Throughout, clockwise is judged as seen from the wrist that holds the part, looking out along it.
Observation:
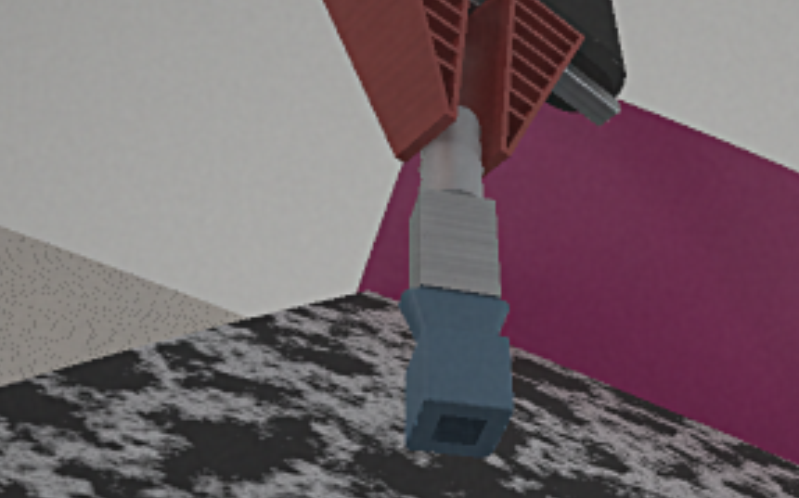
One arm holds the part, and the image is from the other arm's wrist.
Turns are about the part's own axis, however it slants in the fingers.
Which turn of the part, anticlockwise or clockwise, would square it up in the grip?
Anticlockwise
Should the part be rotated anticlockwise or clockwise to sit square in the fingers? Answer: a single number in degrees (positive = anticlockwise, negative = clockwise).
26.9
